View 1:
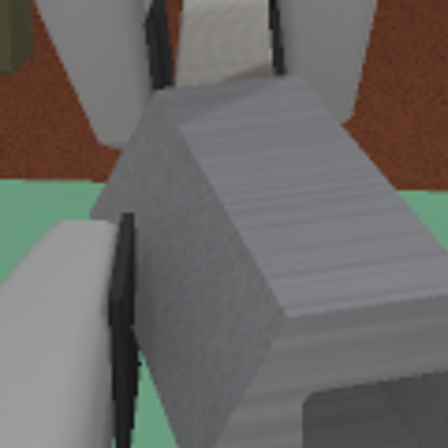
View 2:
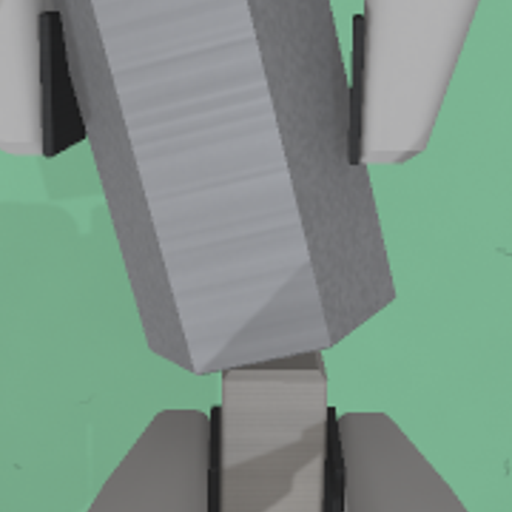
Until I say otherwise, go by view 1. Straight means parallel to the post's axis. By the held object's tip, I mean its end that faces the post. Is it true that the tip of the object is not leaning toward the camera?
Yes

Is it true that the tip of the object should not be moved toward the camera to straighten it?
No

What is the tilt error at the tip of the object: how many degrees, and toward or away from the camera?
2° away from the camera

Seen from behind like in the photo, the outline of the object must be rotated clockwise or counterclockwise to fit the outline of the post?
counterclockwise

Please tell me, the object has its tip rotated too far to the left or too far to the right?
Too far to the left.

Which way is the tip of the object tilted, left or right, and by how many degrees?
Left, 15 degrees

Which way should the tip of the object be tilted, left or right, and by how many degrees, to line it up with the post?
Right, 15 degrees

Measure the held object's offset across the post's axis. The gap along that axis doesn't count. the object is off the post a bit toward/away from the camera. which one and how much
toward, 1.6 mm

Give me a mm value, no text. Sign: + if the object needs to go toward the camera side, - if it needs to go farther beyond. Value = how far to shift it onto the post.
-1.6

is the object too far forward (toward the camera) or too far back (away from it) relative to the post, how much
too far forward, 1.6 mm
